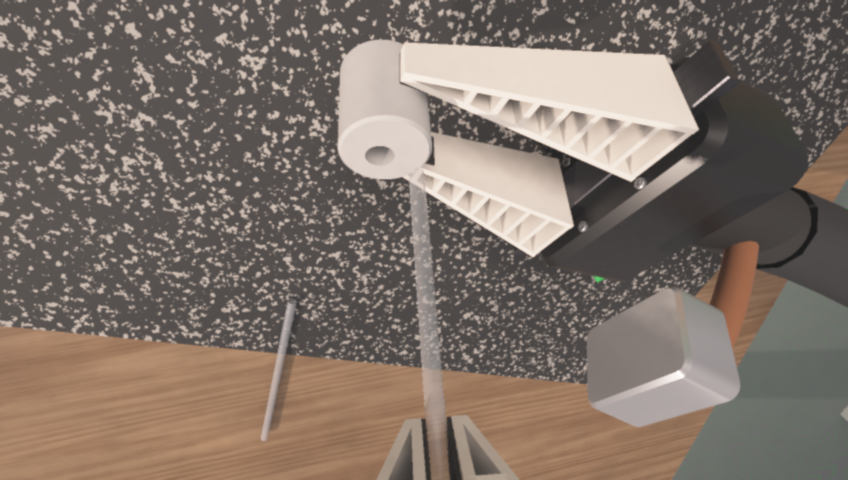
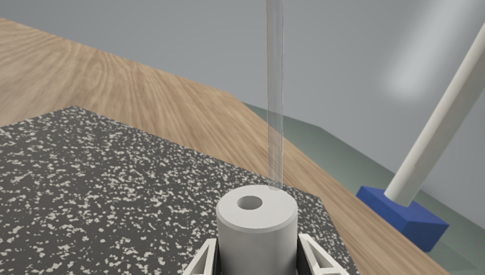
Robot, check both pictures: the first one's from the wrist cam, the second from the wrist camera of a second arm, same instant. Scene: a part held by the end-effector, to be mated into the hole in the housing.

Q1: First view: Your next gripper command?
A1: Move the part 12 mm left and 5 mm farther from the camera. Then push it straight in.
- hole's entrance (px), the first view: (379, 155)
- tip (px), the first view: (416, 172)
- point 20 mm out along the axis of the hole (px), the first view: (381, 203)
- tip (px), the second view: (275, 187)
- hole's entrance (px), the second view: (249, 202)
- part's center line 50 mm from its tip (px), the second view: (274, 36)
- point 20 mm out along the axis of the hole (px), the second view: (247, 156)
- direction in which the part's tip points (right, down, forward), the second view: [0.04, 0.94, 0.33]
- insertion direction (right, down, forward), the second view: [0.04, 0.94, 0.33]
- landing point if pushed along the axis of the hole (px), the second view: (275, 214)
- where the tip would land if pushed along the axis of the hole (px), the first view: (414, 145)
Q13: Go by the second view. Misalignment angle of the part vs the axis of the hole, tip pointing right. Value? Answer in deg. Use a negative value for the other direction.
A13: 0
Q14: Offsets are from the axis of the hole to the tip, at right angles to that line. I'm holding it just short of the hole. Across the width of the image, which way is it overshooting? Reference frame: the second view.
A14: To the right.
